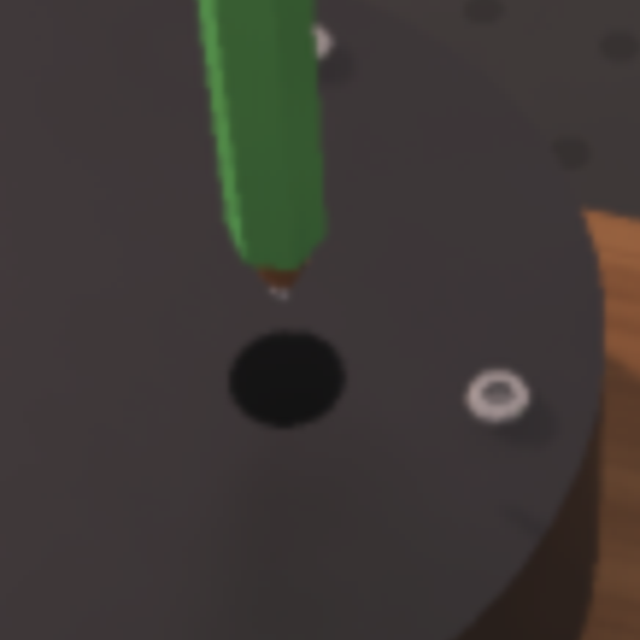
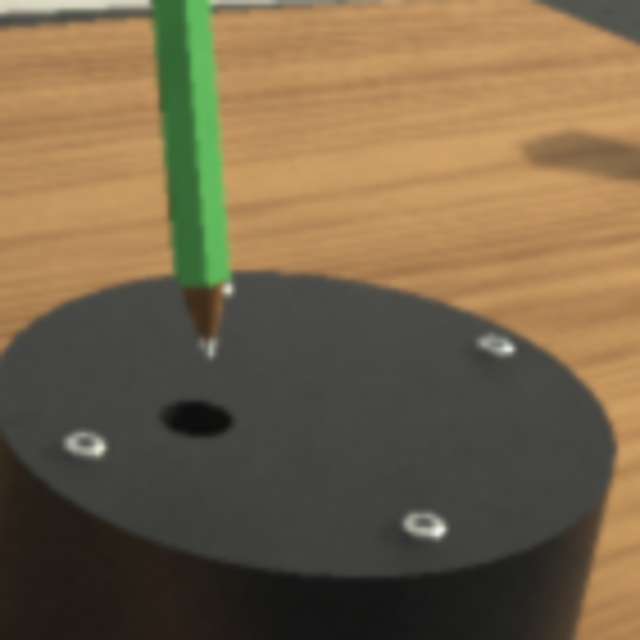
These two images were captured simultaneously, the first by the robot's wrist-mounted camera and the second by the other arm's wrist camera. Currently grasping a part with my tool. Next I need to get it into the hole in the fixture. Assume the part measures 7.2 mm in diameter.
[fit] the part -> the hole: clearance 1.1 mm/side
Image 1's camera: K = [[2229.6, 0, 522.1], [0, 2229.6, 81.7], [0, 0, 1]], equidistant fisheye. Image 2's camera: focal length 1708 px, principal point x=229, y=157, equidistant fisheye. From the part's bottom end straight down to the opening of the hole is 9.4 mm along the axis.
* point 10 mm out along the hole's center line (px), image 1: x=274, y=305

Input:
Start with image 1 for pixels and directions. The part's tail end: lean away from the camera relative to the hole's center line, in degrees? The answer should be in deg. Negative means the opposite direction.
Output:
-10

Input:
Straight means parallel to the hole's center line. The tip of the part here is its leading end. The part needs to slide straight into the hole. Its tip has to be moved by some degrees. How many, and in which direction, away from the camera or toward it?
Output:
10 degrees, toward the camera.

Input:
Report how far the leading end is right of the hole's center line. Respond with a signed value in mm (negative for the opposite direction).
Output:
1

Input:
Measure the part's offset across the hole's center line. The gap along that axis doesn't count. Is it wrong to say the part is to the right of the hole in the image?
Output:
No
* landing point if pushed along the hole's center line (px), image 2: x=202, y=424
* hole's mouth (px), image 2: x=196, y=418

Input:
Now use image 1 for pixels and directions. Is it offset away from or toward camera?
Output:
Away

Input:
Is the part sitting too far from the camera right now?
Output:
Yes
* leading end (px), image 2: x=208, y=358
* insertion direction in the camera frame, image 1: [0.01, 0.66, 0.75]

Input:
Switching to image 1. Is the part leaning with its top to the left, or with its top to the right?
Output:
Top to the right

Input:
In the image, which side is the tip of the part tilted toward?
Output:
Left
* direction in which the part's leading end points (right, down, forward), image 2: [0.07, 0.96, 0.28]
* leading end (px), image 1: x=282, y=294
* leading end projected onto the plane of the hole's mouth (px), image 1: x=293, y=363
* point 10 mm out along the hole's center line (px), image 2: x=203, y=348
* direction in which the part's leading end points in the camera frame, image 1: [-0.05, 0.53, 0.85]
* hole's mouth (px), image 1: x=286, y=378
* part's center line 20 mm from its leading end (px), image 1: x=270, y=166
